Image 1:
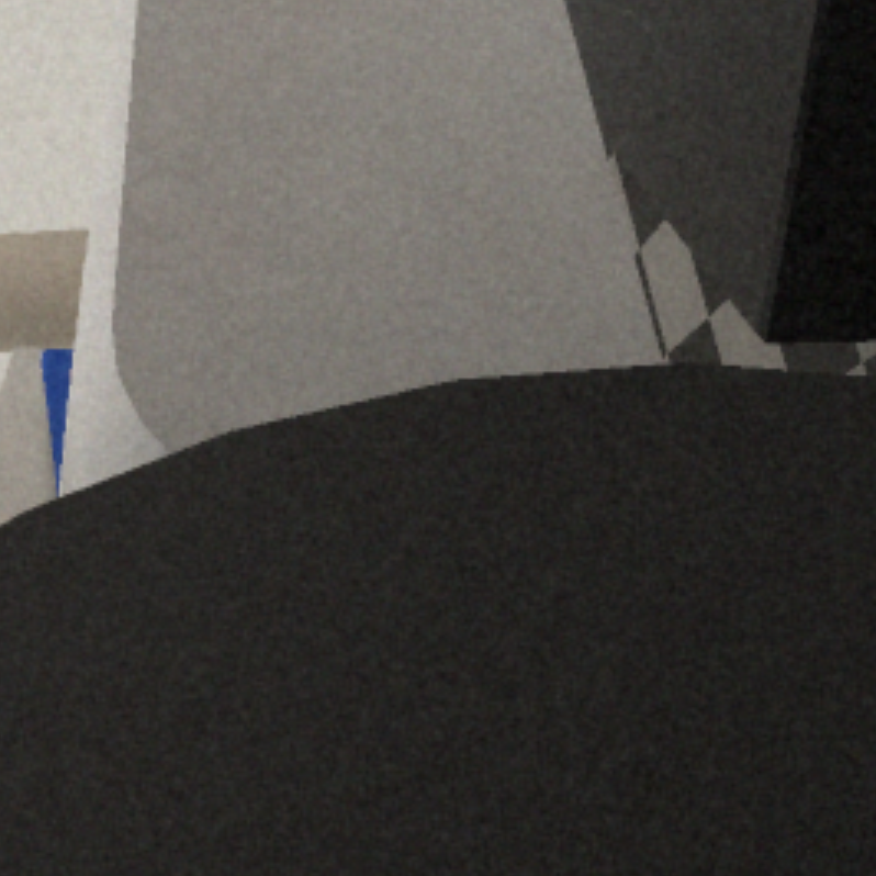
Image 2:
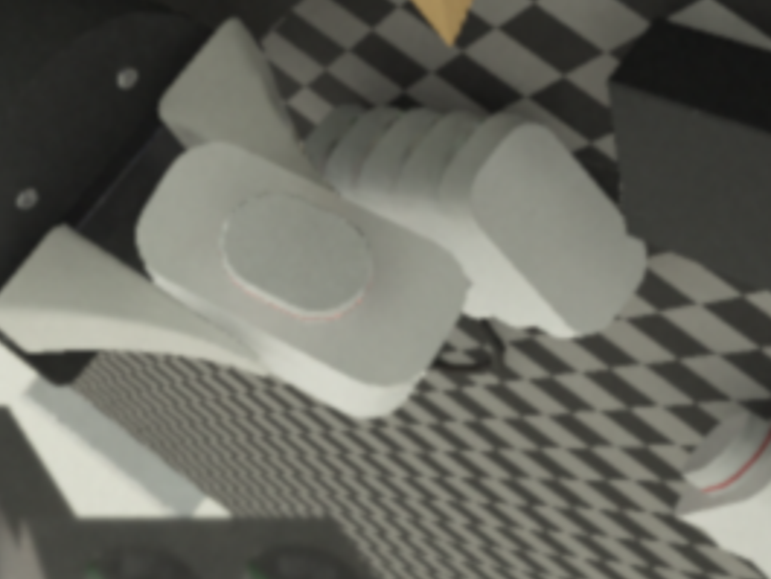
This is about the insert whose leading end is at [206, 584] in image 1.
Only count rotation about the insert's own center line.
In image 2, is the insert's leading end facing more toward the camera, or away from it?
toward

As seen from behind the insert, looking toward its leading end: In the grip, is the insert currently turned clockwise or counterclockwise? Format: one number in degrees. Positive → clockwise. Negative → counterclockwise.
8

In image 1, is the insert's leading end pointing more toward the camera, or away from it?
away
